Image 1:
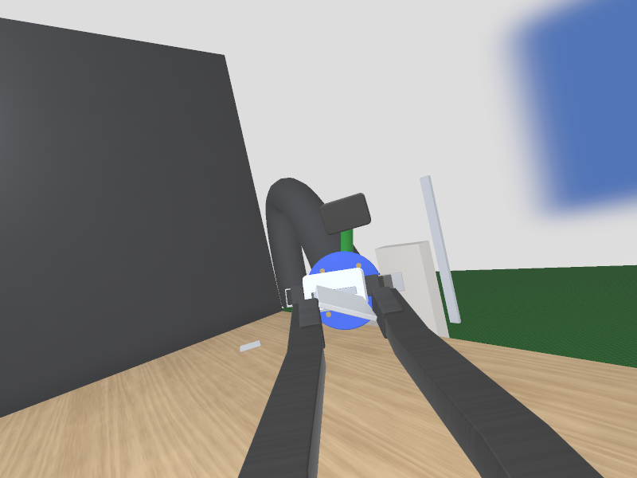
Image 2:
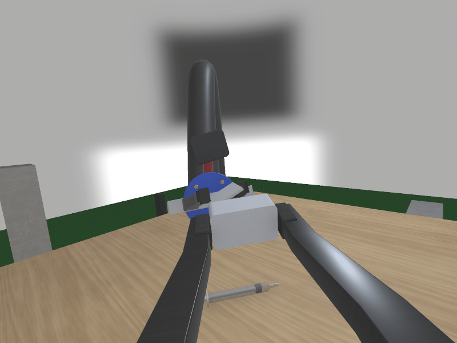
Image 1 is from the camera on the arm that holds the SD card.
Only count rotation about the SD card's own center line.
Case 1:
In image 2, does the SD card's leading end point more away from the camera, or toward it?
Toward
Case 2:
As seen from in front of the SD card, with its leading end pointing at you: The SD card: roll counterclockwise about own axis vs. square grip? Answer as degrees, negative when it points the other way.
23
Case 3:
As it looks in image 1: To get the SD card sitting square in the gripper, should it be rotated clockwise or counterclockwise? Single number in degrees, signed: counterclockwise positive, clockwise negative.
23
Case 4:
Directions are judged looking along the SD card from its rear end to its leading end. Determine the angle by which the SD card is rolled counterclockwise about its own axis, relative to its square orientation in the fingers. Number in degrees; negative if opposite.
-23
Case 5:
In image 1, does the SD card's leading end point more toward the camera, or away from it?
Away
